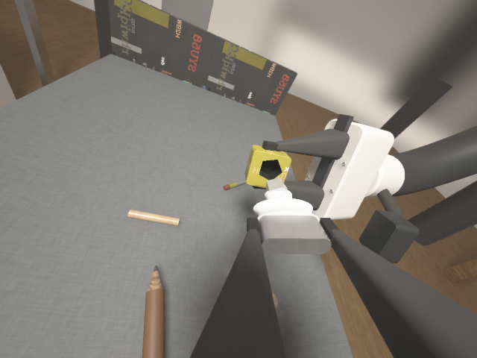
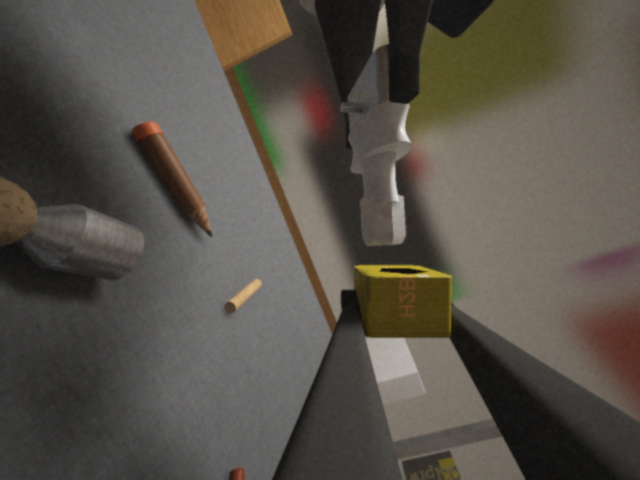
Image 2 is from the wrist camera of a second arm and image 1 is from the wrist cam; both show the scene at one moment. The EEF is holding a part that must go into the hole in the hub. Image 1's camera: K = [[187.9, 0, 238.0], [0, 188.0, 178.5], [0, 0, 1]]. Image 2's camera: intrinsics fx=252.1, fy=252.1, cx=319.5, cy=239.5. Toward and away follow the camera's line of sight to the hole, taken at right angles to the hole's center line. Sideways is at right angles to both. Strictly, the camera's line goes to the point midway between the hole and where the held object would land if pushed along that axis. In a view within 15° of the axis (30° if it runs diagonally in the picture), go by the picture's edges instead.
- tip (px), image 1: (274, 185)
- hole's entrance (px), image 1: (270, 169)
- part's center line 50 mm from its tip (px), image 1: (287, 221)
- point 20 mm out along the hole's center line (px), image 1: (274, 177)
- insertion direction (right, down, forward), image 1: [-0.01, -0.38, 0.92]
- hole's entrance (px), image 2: (401, 270)
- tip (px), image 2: (382, 244)
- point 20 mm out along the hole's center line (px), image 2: (401, 226)
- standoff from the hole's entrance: 12.0 mm
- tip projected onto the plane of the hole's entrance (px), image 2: (382, 272)
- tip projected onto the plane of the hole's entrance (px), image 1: (272, 180)
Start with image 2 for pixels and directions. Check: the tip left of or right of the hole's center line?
left
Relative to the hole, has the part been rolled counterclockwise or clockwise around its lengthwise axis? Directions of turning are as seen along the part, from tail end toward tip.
counterclockwise
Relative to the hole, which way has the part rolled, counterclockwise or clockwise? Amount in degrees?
counterclockwise, 12°
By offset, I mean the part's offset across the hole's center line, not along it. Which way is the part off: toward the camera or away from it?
Toward the camera, 7.2 mm.
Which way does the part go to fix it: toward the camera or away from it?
Away from the camera, 7.2 mm.
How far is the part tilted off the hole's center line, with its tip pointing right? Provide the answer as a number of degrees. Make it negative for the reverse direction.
4
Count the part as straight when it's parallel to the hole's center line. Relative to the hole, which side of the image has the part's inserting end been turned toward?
Right
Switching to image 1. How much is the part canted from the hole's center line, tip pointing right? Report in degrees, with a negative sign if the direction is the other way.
3
